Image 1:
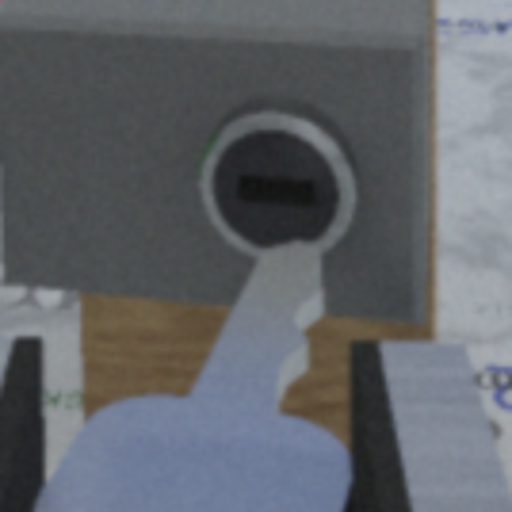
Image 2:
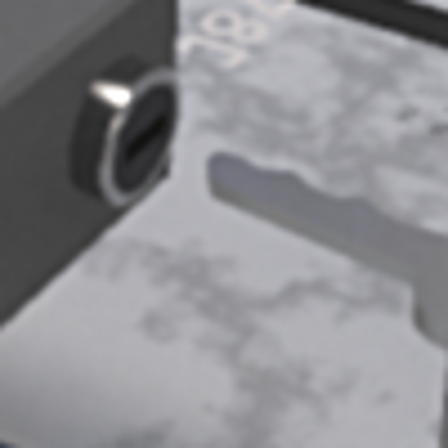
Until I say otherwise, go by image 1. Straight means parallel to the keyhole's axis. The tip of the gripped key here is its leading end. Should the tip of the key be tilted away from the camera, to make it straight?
No
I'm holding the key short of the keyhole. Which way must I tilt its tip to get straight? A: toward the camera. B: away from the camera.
A
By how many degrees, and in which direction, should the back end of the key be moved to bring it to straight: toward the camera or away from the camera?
2°, away from the camera
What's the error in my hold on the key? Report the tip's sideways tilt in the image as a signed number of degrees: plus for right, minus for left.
6°
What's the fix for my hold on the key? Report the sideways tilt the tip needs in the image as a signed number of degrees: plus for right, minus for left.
-6°
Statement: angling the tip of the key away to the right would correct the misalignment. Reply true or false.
false
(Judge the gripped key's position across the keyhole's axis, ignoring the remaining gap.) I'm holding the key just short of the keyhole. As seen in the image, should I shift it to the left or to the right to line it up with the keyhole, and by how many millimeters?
To the left, 5.0 mm
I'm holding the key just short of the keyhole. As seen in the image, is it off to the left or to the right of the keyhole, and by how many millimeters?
To the right, 5.0 mm
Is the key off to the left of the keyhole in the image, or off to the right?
It's off to the right.
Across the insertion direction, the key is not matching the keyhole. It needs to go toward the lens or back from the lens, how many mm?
Toward the lens, 2.4 mm.
